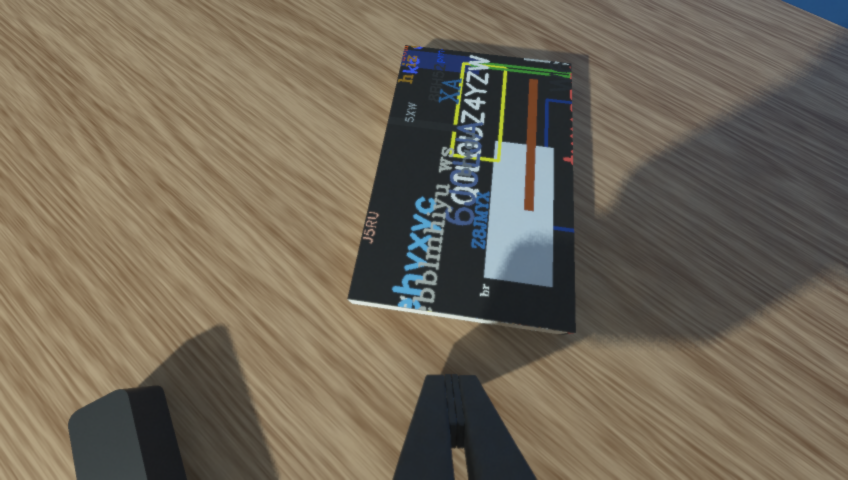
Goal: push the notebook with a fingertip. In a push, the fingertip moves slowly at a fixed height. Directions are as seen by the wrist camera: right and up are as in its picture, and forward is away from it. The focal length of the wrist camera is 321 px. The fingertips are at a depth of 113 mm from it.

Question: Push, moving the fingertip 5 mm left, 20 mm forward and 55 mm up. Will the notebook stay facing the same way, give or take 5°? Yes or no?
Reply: No
